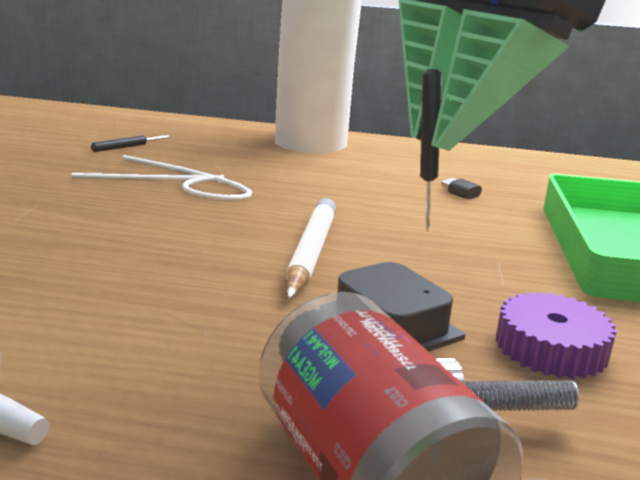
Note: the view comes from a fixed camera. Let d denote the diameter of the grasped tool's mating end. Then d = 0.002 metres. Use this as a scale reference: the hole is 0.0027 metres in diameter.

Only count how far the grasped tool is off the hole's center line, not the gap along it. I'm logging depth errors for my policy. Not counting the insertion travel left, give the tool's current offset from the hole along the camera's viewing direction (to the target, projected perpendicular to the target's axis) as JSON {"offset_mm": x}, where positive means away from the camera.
{"offset_mm": -2.7}
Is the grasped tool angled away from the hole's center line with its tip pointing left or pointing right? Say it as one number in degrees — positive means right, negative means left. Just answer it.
5
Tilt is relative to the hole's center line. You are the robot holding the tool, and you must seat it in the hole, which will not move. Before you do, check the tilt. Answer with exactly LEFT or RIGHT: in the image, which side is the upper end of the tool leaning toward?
LEFT
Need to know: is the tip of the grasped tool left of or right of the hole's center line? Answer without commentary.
Left
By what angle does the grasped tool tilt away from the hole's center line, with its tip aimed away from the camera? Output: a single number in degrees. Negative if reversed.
-4
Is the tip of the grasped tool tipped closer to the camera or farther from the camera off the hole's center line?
Closer
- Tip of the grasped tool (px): (427, 231)
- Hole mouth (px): (426, 291)
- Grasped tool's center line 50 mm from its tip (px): (430, 124)
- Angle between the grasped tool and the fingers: 22°
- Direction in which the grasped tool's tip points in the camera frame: [0.02, 0.95, 0.31]
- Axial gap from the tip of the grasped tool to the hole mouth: 32.1 mm
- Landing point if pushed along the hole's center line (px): (419, 293)
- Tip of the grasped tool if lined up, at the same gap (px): (434, 230)
